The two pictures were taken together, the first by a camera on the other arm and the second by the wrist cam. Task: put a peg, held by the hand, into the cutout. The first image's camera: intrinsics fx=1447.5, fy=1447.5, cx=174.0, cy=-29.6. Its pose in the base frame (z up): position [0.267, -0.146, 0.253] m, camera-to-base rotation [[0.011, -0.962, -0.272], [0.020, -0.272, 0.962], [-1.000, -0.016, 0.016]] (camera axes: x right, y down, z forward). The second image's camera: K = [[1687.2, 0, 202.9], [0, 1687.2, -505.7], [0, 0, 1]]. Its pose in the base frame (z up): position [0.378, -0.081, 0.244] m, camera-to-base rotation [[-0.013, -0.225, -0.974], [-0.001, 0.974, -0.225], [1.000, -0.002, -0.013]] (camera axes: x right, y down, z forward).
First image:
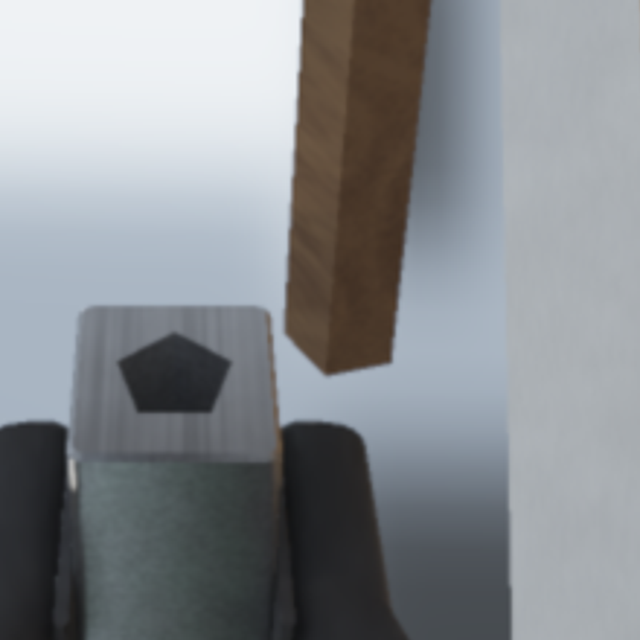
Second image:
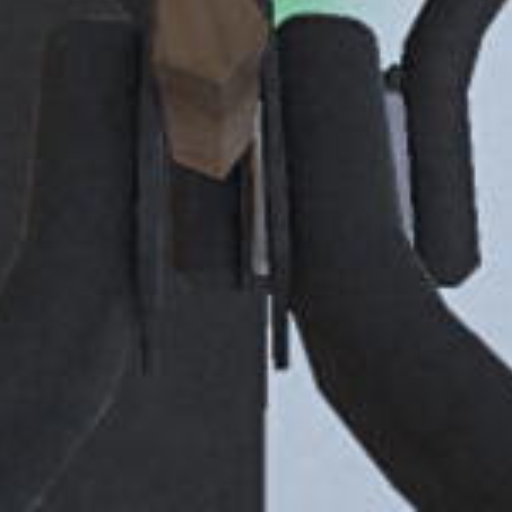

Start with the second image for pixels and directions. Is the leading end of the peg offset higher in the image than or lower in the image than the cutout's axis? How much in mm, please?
higher, 2.8 mm

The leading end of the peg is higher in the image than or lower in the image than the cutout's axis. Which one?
higher

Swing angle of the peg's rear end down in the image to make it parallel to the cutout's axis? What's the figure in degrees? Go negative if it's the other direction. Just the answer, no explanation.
0.9

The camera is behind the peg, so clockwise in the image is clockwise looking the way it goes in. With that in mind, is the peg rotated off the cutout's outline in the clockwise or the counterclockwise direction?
It's rotated off in the counterclockwise direction.

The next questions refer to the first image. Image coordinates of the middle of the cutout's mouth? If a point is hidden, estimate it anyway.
[174, 375]

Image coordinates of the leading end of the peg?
[341, 340]

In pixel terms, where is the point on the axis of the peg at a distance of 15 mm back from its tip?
[356, 161]

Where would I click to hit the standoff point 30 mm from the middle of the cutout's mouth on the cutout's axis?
[174, 12]

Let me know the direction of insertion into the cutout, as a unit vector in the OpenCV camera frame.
[0.00, 0.87, 0.49]

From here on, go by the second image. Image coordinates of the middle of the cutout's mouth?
[331, 175]

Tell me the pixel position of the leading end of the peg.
[210, 135]

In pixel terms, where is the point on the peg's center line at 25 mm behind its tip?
[208, 93]

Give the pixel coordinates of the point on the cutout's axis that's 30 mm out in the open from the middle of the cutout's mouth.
[355, 139]

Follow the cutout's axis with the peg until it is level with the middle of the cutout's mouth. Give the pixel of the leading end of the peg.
[210, 143]

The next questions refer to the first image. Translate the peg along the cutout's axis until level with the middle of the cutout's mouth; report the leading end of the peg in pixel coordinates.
[336, 407]
